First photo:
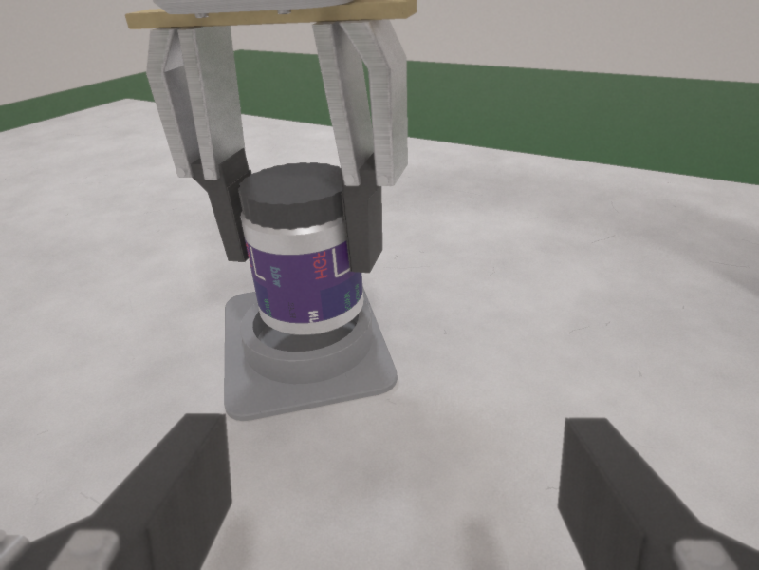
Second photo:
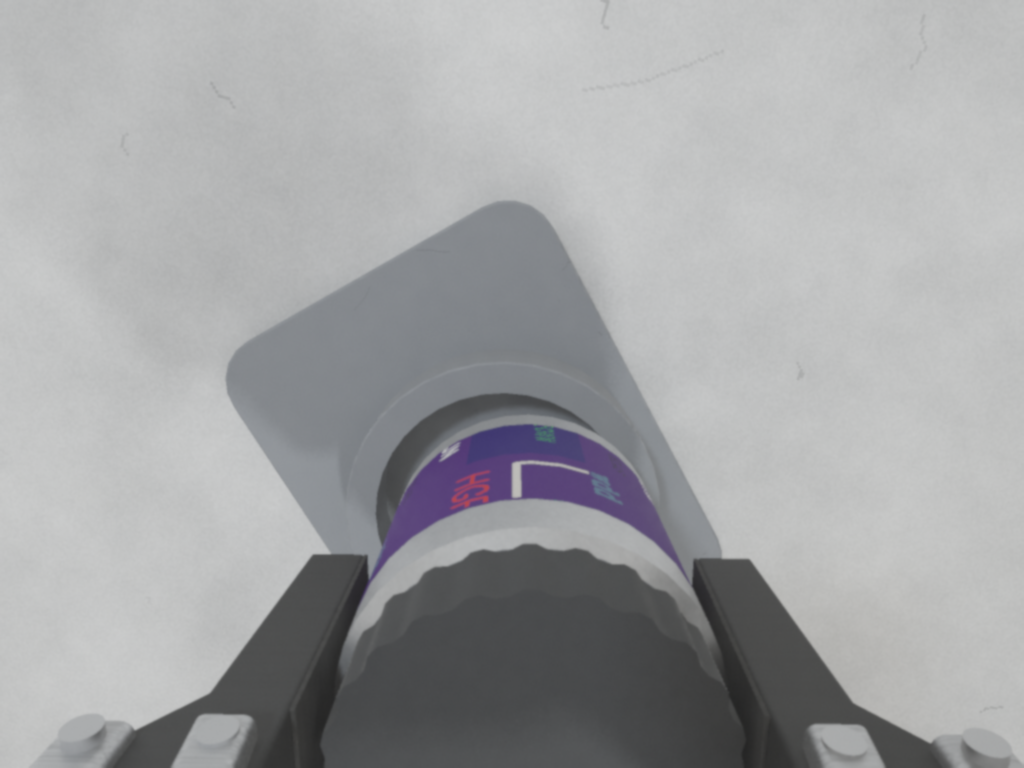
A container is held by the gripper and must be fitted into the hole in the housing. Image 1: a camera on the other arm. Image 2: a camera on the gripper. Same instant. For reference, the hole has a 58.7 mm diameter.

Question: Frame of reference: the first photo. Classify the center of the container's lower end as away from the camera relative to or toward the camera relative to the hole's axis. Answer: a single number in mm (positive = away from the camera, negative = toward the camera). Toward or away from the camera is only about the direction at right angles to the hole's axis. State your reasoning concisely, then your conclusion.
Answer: The first photo: leading end at (312, 305), hole at (306, 318)
The second photo: leading end at (525, 536), hole at (502, 516)
Let g be the gap along the axis, d the offset away from the first photo's camera, and s the offset to the right in the first photo
s ≈ 4.3 mm
In the first photo it looks 6.1 mm out along the axis: 0.82 g + 0.57 d = 6.1
In the second photo it looks 4.1 mm out along the axis: 0.4 g - 0.8 d - 0.44 s = 4.1
Solving: g = 9.4 mm, d = -2.8 mm
=> -2.8
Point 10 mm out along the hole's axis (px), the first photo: (303, 303)
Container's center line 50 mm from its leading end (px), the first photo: (301, 222)
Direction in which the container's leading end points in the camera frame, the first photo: [0.04, 0.84, 0.54]
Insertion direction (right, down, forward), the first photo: [0.04, 0.84, 0.54]
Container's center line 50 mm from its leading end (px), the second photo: (529, 678)
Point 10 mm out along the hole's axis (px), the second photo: (502, 535)
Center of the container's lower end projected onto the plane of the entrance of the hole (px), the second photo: (524, 518)
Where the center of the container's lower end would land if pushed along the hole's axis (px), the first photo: (314, 319)
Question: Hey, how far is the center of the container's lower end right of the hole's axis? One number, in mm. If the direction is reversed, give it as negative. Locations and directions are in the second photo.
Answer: 5.1
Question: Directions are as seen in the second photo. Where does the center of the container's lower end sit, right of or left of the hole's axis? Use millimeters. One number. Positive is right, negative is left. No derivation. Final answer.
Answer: 5.1
